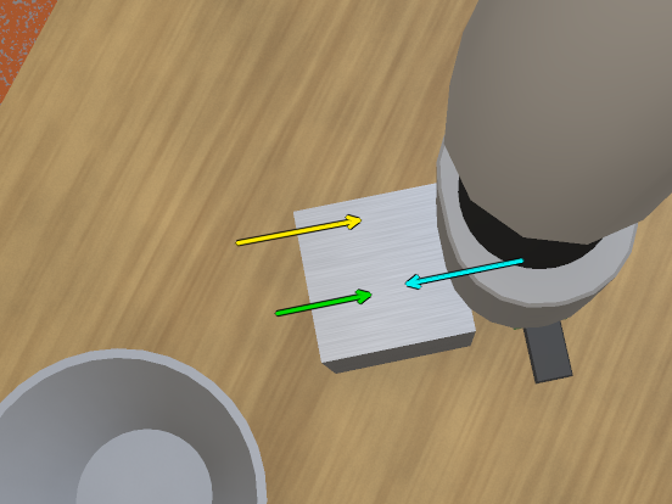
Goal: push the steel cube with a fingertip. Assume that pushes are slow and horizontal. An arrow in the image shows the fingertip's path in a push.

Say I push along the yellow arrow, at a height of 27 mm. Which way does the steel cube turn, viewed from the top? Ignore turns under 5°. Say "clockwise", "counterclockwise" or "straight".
clockwise
